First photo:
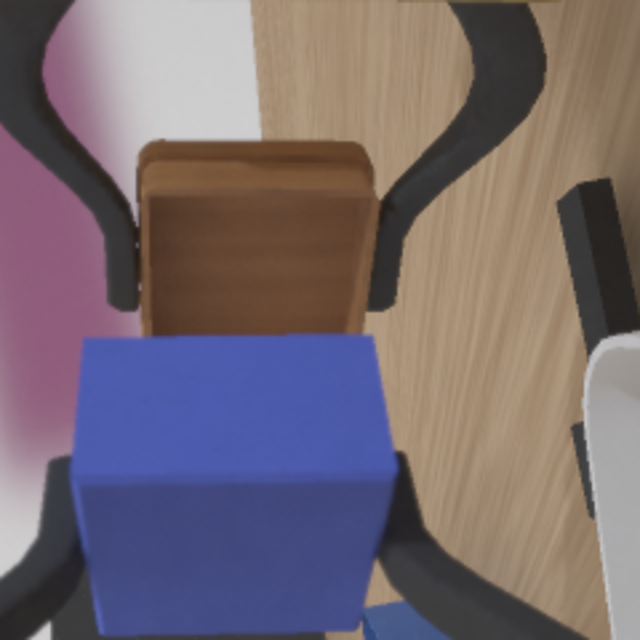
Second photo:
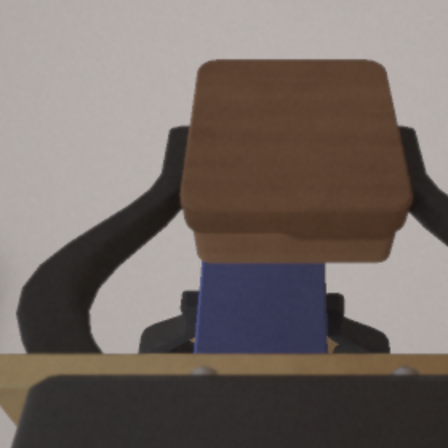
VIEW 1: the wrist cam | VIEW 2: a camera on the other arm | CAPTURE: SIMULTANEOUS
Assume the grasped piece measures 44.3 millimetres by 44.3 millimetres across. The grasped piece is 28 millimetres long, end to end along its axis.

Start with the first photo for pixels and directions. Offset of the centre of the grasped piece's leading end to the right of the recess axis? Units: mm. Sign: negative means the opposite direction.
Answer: -8.1
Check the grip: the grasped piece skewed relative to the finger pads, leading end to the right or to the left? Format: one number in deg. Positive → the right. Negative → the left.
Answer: +0.5
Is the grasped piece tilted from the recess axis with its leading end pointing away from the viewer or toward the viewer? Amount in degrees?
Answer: 13.3 degrees toward
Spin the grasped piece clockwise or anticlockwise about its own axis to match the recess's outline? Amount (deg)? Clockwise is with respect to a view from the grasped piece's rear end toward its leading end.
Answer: 1.2 degrees clockwise
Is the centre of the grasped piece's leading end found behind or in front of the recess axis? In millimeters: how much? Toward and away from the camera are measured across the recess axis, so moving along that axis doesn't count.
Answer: 6.4 mm in front
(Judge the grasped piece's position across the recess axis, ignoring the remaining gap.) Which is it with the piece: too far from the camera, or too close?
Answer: Too close to the camera, 6.4 mm.
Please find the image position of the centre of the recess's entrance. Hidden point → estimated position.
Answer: x=256, y=296
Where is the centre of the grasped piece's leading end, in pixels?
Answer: x=226, y=425
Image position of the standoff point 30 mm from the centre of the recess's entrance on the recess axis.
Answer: x=265, y=370
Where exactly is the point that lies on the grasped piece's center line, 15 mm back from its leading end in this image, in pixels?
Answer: x=229, y=496
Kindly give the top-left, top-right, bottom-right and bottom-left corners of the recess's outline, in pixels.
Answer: x=148, y=195, x=373, y=196, x=349, y=384, x=152, y=384
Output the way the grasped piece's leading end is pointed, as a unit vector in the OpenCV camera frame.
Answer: [-0.02, -0.78, 0.63]
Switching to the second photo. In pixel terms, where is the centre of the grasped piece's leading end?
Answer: x=262, y=298
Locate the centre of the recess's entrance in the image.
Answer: x=291, y=185
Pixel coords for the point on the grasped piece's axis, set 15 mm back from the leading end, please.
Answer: x=262, y=308
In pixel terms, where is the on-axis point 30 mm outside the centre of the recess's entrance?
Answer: x=289, y=243
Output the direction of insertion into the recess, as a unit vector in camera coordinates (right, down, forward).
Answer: [0.00, -0.69, -0.72]
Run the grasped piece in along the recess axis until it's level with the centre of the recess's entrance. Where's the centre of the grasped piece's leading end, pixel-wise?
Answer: x=260, y=200
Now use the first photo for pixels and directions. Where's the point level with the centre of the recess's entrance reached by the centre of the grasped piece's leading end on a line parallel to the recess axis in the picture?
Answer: x=216, y=274
